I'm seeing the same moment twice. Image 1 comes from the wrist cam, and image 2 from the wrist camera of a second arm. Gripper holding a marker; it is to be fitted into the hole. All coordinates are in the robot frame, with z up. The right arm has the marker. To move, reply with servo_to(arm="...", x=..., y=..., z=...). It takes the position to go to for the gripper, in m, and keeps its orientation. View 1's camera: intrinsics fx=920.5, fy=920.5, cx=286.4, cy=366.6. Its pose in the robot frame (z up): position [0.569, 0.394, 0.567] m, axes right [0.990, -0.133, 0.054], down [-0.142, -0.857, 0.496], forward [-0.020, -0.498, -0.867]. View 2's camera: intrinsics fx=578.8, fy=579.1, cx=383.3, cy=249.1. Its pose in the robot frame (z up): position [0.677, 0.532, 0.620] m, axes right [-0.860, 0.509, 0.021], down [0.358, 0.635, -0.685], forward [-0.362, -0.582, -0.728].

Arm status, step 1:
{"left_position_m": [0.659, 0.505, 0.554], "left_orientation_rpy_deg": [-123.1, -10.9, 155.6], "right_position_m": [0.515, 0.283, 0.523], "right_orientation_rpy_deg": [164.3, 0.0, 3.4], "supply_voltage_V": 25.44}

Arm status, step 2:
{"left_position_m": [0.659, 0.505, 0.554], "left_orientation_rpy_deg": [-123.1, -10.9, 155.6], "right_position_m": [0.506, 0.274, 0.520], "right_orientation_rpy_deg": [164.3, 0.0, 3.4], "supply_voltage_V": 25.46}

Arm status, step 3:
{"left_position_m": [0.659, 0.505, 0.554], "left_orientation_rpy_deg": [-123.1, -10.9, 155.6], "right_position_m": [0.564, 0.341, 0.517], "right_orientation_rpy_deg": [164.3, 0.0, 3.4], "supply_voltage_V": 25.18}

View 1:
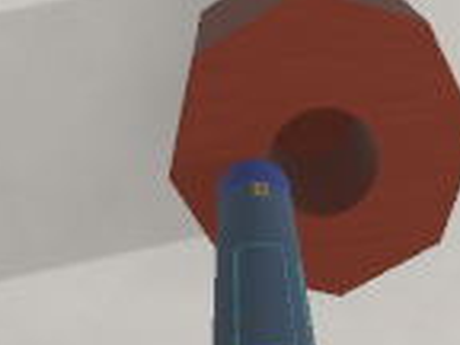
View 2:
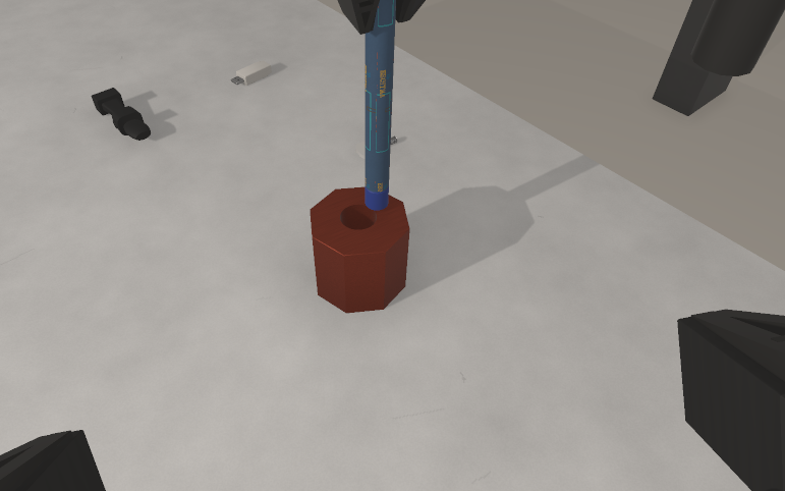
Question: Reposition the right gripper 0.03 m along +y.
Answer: servo_to(arm="right", x=0.564, y=0.371, z=0.517)
